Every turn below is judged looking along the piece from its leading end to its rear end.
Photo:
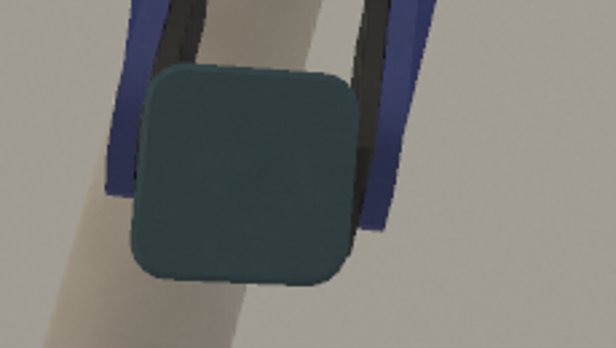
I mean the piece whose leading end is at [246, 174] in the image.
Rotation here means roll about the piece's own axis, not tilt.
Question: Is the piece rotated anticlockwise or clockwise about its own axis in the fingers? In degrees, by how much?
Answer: 4° anticlockwise
